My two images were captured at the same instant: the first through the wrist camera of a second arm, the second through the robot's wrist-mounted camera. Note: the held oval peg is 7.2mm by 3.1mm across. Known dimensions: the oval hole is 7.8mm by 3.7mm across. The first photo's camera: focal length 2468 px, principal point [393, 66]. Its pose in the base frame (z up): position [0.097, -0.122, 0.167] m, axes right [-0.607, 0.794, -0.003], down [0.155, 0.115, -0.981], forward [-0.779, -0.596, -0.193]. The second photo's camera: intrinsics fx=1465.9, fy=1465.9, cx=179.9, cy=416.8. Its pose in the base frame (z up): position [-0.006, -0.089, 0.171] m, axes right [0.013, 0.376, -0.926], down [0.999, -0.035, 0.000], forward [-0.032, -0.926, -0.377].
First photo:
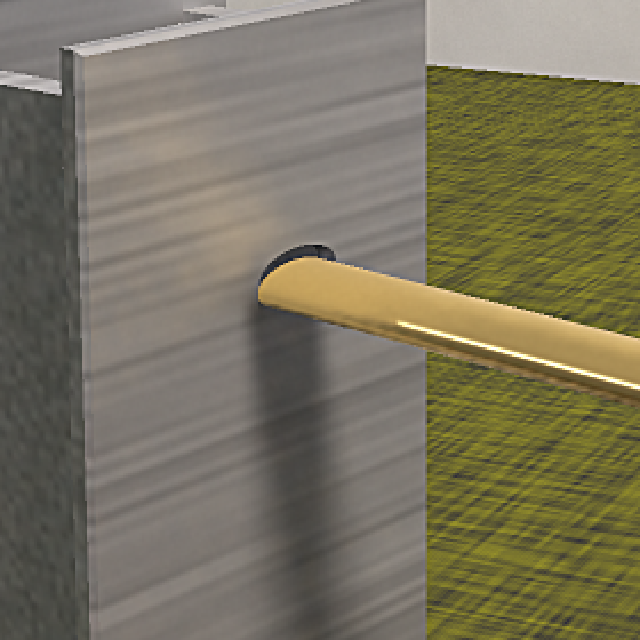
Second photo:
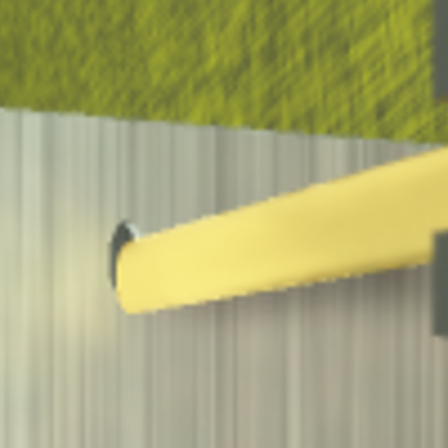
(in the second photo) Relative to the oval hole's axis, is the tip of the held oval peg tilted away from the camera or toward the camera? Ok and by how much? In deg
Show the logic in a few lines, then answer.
If it were straight, the held oval peg would be seen about 21° from end-on
It's seen about 22° from end-on
Its rear end leans 22 - 21 = 1° away from the camera, so its tip points toward the camera
Answer: toward, 1°
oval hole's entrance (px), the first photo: [298, 273]
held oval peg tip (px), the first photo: [294, 282]
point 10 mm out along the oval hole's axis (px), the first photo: [414, 300]
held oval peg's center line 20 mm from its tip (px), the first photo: [540, 347]
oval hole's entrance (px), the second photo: [126, 261]
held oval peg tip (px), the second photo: [131, 277]
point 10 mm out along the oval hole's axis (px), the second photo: [164, 250]
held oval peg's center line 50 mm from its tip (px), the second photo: [409, 211]
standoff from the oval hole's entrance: 1.2 mm
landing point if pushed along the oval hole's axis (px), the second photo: [126, 278]
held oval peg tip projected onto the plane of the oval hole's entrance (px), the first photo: [281, 279]
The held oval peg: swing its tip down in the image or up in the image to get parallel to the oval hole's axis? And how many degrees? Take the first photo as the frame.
down, 1°
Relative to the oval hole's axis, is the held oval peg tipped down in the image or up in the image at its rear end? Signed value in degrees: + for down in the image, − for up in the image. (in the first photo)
1
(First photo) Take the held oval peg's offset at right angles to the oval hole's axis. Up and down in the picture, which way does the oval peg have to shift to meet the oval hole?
Up
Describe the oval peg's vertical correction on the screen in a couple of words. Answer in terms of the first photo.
Move it up
